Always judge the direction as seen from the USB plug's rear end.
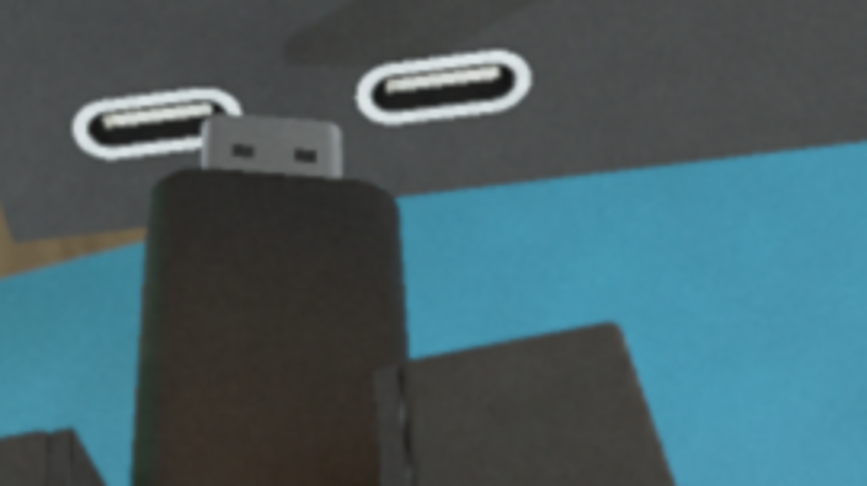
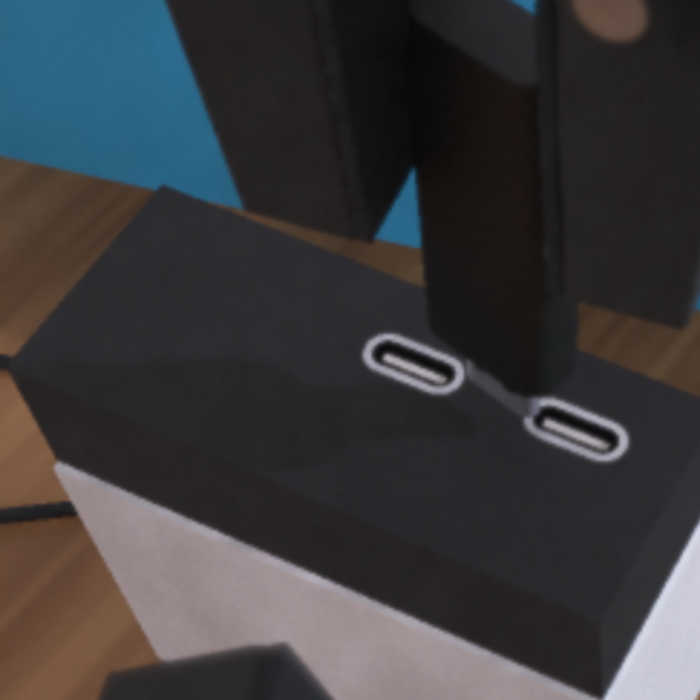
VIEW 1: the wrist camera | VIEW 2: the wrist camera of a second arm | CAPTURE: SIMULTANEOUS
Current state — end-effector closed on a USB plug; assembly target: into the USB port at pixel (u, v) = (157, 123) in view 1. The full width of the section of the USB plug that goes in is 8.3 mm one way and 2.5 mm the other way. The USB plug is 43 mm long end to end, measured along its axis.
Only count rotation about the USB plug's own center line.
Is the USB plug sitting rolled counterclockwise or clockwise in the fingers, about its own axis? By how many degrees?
Clockwise, 22°
